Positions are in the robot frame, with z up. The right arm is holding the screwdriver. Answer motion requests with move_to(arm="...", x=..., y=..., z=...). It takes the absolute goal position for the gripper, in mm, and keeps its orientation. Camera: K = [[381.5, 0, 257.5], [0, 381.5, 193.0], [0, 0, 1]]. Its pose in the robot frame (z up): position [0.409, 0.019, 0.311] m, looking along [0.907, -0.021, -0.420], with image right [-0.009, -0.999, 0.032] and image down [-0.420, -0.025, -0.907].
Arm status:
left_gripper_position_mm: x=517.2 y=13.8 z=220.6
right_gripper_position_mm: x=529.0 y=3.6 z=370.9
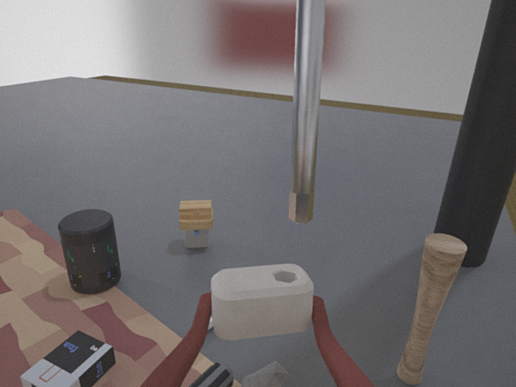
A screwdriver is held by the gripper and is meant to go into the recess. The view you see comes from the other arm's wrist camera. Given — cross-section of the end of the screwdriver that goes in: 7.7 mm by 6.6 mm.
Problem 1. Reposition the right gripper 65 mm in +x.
move_to(arm="right", x=594.0, y=3.6, z=370.9)
